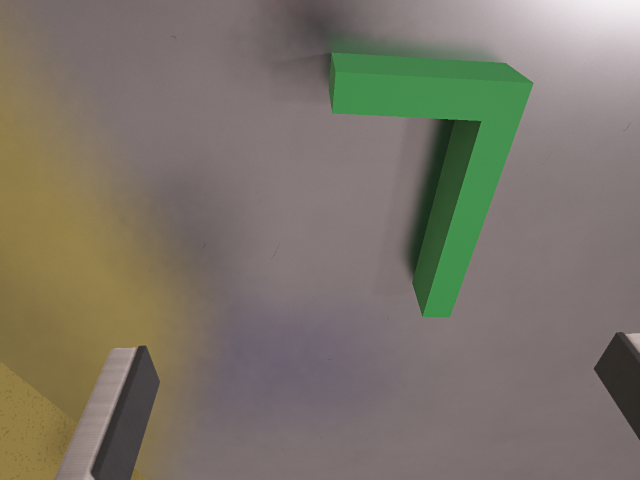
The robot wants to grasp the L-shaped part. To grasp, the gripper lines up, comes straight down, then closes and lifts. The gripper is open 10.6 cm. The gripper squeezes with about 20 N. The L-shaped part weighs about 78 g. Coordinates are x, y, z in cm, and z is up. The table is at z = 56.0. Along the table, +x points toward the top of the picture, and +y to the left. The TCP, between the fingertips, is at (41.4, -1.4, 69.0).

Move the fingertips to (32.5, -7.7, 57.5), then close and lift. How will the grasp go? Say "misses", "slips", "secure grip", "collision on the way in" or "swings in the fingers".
secure grip

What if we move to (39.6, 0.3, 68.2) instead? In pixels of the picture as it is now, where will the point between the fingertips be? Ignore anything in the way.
(307, 374)

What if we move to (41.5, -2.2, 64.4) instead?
(384, 237)

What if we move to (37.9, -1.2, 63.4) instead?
(346, 296)

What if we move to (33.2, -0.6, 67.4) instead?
(335, 459)
